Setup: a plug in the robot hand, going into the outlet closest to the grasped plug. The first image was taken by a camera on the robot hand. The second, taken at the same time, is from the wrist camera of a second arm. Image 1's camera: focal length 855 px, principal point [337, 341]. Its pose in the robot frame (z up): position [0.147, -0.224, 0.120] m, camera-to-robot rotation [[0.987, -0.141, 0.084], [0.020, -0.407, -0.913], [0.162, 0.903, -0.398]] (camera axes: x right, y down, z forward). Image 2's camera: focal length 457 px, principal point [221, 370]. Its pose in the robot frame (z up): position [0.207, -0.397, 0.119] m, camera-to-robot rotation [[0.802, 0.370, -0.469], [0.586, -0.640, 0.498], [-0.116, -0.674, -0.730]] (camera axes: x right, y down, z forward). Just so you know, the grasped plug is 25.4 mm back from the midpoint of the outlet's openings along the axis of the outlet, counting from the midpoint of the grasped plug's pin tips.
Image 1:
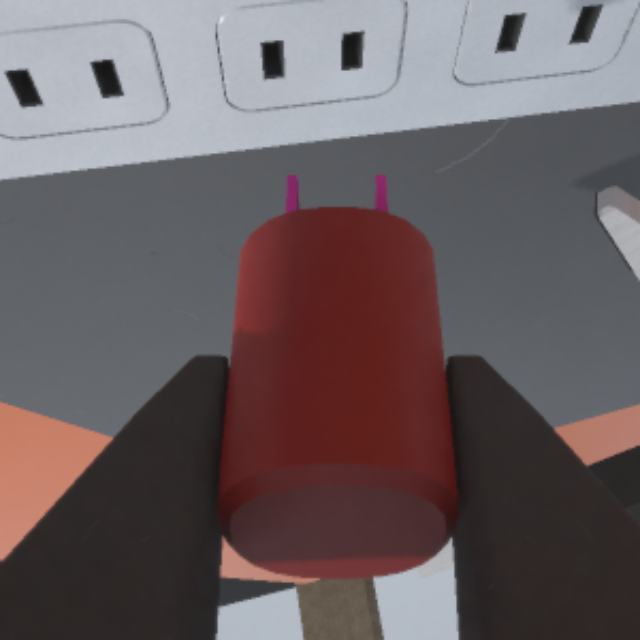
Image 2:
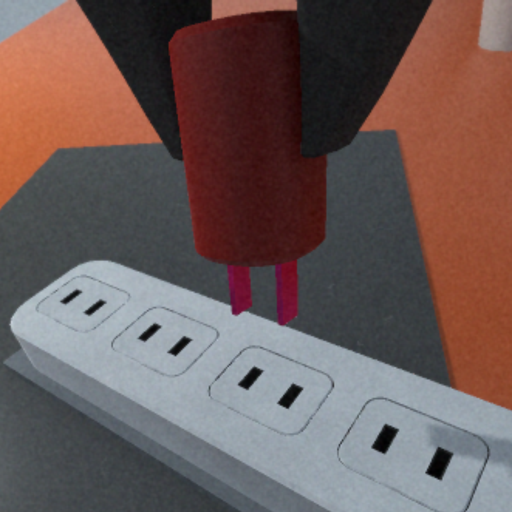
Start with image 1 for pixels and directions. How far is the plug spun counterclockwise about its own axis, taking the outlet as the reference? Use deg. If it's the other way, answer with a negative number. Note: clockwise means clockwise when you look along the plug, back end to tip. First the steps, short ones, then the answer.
Across its tip, its midline runs from [288, 190] to [385, 189]
Matched to the outlet, that would run from [288, 190] to [385, 189]
So it's rolled about 0°
=> 0

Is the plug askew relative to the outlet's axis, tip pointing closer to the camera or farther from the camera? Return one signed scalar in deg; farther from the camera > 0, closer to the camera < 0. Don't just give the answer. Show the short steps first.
If it were straight, the plug would be seen about 57° from end-on
It's seen about 42° from end-on
Its back end leans 57 - 42 = 15° closer to the camera, so its tip points farther from the camera
=> +15

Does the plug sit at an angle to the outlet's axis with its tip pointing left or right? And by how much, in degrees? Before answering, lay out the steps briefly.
Tip at [336, 189]
50 mm back along its center line: [337, 496]
If it were straight, that would be at [402, 525]
The difference has a component of 54.4 px left
At about 8.49 px/mm, that's 54.4 / 8.49 = 6.4 mm
Its back end leans asin(6.4 / 50) = 7° that way, so its tip points right
=> right, 7 degrees
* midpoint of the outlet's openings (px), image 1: [312, 55]
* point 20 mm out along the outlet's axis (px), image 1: [333, 158]
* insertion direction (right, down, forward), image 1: [-0.16, -0.90, 0.40]
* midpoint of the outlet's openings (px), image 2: [270, 386]
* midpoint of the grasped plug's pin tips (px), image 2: [264, 316]
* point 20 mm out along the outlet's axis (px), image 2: [267, 333]
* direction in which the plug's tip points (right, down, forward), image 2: [0.10, 0.86, 0.51]
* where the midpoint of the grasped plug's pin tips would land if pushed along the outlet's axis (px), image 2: [268, 386]
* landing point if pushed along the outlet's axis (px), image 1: [310, 57]

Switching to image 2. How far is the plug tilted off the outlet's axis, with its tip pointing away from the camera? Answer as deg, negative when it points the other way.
-16

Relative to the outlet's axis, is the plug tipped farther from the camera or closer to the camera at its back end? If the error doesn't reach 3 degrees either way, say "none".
farther
